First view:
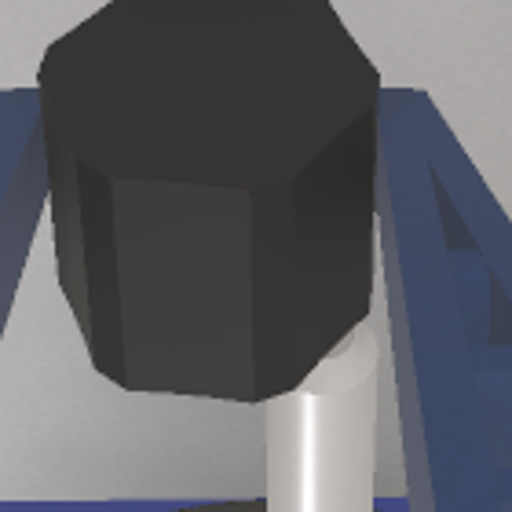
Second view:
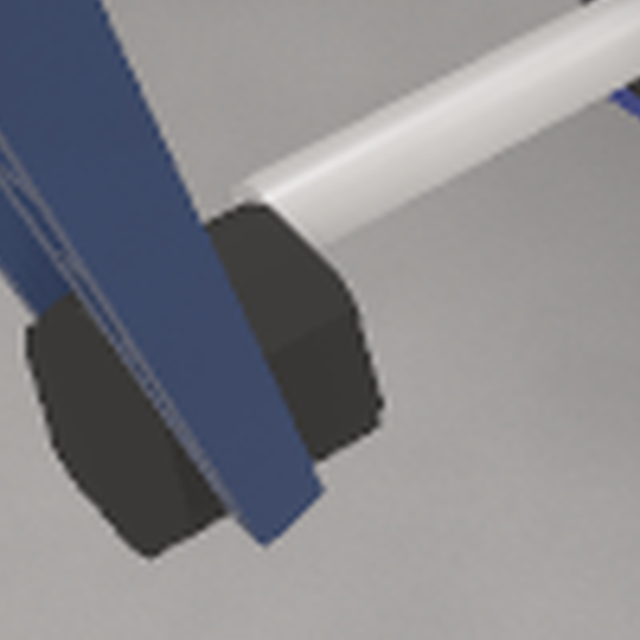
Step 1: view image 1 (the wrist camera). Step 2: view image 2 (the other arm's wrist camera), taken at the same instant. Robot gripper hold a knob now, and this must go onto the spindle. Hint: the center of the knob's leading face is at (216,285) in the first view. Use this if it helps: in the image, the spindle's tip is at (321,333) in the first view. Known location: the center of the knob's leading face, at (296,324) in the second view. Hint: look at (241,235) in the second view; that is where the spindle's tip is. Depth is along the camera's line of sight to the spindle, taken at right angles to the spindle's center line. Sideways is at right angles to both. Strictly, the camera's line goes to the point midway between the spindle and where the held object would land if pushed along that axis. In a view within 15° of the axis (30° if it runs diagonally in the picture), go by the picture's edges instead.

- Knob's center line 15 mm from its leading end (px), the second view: (147,406)
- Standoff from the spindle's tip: 0.2 mm
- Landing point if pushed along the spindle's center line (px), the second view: (298,323)
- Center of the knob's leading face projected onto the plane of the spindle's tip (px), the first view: (216,286)
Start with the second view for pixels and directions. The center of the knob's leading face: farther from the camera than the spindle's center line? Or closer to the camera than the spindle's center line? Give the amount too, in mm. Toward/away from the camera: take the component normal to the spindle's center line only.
Closer, 1.6 mm
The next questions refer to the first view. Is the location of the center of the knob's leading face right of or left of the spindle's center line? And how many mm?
Left, 7.2 mm
